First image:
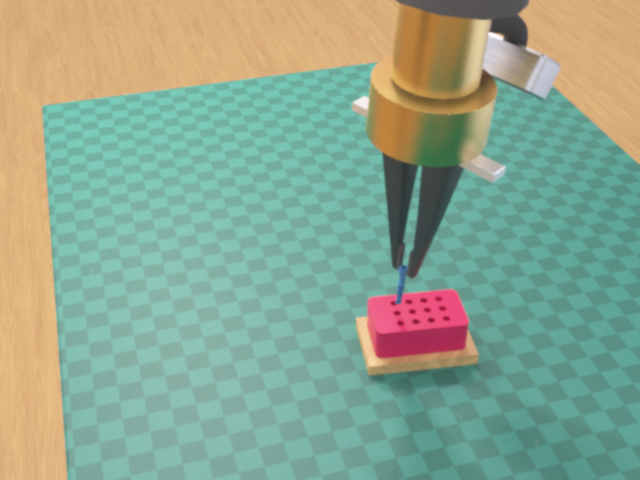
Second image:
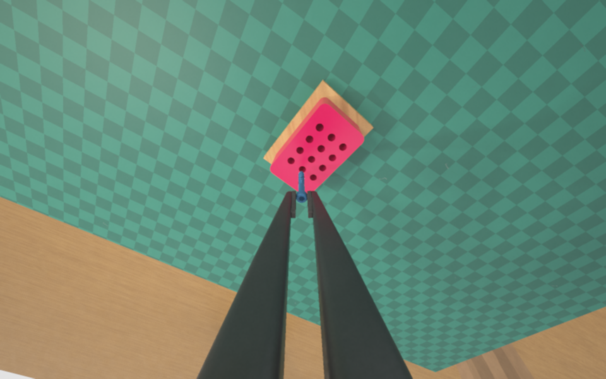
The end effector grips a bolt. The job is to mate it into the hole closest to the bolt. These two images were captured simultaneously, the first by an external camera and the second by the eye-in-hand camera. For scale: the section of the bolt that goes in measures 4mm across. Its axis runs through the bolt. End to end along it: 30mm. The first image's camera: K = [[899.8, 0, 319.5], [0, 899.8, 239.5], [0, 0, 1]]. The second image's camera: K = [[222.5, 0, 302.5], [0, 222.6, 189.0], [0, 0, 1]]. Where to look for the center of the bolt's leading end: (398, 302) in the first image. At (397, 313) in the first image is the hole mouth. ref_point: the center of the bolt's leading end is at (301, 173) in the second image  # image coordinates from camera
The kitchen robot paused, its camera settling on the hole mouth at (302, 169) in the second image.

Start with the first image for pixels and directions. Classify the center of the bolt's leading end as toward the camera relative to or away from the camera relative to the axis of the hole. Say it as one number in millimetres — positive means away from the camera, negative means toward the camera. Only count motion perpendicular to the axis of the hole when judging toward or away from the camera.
0.7
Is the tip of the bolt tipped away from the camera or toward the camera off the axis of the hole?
away
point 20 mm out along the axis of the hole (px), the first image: (398, 289)
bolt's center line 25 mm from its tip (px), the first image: (403, 273)
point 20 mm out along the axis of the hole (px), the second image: (300, 183)
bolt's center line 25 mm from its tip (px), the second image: (301, 194)
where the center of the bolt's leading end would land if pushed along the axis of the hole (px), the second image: (302, 168)
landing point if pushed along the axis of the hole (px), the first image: (397, 312)
